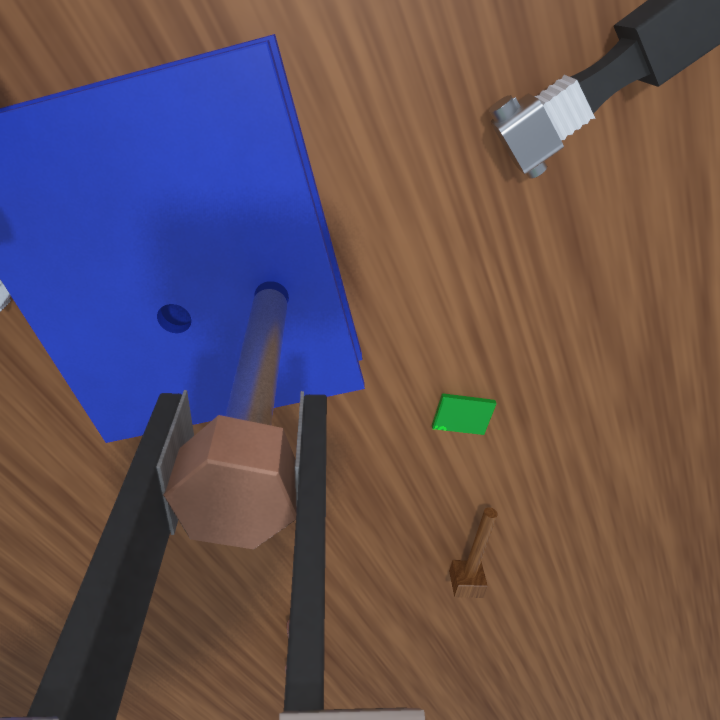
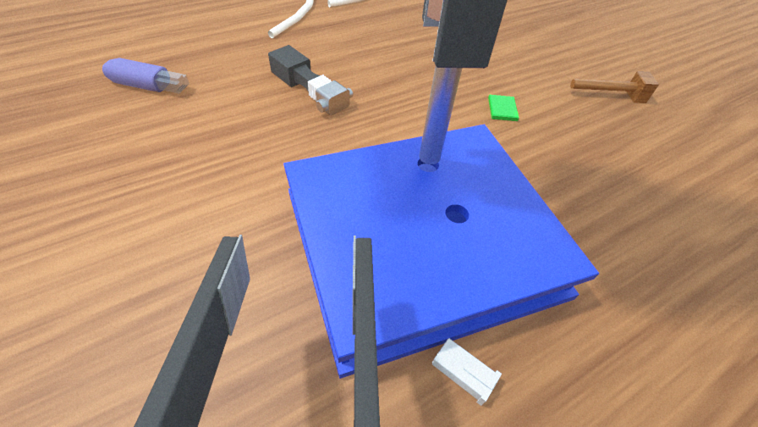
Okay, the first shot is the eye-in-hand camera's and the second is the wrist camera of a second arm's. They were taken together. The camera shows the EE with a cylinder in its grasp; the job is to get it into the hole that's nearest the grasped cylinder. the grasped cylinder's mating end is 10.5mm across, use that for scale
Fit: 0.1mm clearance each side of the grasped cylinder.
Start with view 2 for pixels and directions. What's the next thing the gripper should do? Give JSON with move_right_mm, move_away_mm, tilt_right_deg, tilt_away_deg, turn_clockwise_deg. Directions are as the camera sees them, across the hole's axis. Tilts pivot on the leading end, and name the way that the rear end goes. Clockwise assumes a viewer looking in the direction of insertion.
{"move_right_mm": 0.0, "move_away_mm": 0.0, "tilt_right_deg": 0, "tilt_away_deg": 0, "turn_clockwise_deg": 0}
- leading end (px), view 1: x=270, y=304
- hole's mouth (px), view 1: x=271, y=296
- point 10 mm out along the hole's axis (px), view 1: x=268, y=312
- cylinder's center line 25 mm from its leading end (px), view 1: x=262, y=347
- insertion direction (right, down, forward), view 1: [-0.04, -0.55, 0.83]
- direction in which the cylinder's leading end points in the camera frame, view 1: [-0.04, -0.55, 0.83]
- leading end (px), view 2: x=429, y=156
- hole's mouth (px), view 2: x=428, y=164
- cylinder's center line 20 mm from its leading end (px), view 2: x=436, y=123
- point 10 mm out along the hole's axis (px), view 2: x=431, y=149
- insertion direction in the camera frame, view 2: [-0.06, 0.62, 0.78]
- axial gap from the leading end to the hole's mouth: 5.0 mm
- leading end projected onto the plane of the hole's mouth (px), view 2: x=428, y=164
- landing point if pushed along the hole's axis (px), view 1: x=271, y=296
